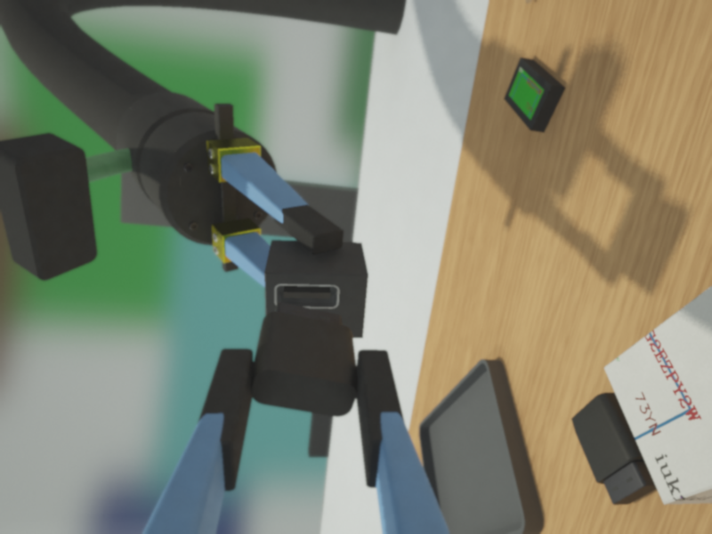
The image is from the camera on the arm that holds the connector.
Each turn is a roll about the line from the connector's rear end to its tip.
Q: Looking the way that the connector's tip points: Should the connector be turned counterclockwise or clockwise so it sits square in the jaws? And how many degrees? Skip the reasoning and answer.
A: 13° counterclockwise
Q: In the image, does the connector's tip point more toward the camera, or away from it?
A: away
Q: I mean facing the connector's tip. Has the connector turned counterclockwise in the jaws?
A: yes
